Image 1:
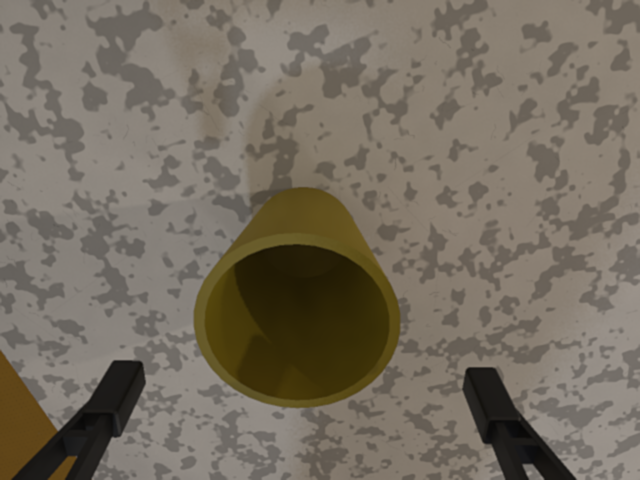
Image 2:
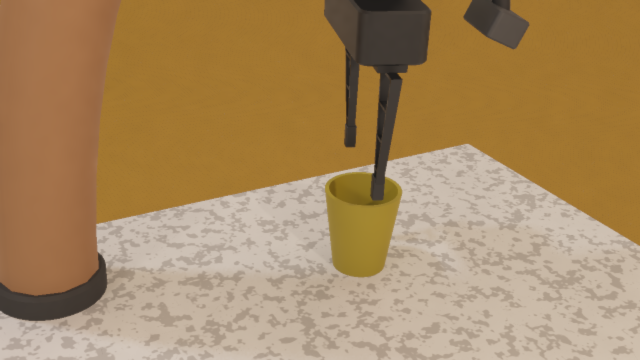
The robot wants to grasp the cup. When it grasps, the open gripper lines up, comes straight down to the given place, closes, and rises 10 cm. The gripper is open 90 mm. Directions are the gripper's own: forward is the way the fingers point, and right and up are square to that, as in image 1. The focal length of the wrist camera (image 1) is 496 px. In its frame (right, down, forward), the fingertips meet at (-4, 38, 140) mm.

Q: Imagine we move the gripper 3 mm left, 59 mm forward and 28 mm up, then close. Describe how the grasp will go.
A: It slips out as the fingers close.

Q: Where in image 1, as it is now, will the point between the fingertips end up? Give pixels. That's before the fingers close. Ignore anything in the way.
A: (300, 208)
